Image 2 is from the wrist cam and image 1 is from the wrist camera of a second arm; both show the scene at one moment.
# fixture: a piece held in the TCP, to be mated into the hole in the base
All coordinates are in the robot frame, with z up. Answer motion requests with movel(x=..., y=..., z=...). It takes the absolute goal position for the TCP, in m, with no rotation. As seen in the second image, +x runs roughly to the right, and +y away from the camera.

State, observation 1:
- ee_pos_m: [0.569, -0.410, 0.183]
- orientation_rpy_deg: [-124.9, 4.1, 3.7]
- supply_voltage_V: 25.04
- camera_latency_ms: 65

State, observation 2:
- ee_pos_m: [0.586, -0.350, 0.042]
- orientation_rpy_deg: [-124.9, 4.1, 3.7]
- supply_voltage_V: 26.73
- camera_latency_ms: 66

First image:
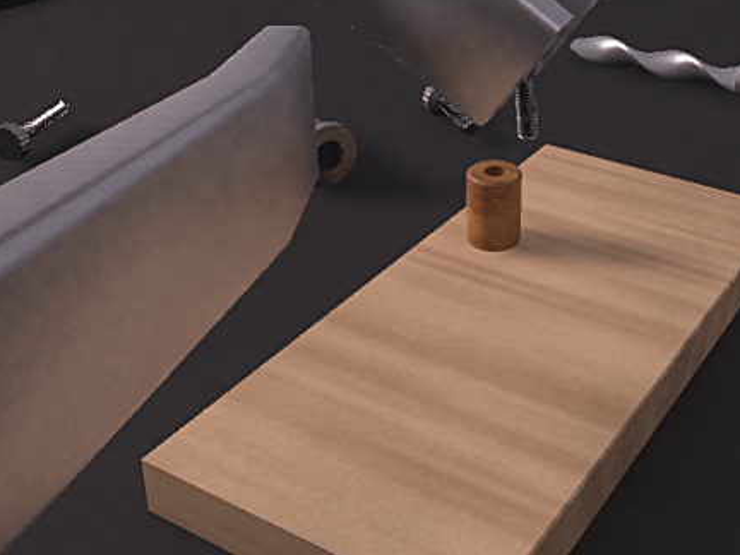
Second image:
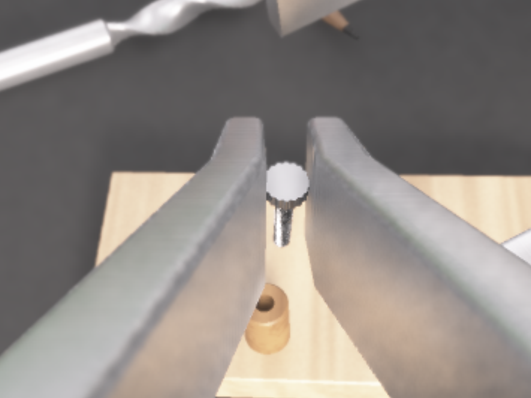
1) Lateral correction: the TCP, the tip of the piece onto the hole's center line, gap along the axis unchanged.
movel(x=0.583, y=-0.357, z=0.042)

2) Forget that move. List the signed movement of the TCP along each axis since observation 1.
[0.017, 0.060, -0.141]

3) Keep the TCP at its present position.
movel(x=0.586, y=-0.350, z=0.042)

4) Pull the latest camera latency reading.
66 ms
